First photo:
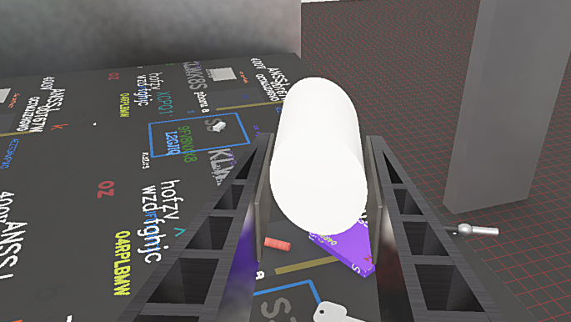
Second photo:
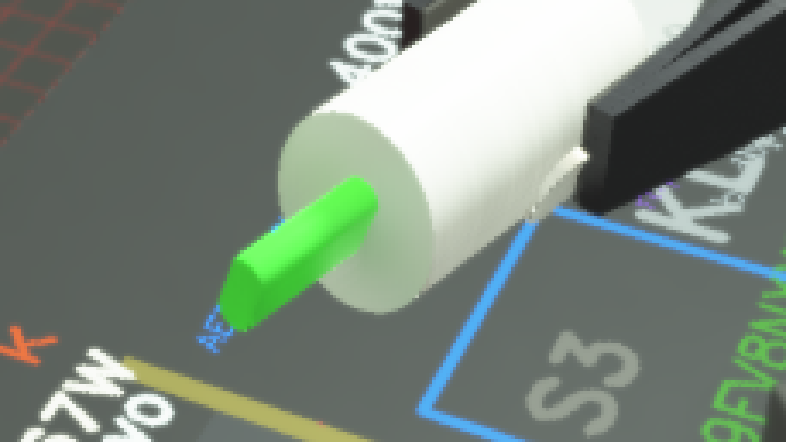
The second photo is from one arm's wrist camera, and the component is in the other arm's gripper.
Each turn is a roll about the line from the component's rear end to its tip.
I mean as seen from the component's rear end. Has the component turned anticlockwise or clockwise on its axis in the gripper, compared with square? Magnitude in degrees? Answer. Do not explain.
Anticlockwise, 19°

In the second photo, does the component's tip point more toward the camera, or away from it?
Toward

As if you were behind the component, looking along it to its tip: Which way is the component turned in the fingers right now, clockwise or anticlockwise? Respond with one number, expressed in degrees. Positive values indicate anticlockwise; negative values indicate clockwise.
19

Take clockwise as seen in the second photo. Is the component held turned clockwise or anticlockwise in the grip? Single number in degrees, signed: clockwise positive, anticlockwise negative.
19

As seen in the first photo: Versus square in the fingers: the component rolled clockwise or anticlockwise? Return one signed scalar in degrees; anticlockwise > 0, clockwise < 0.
19
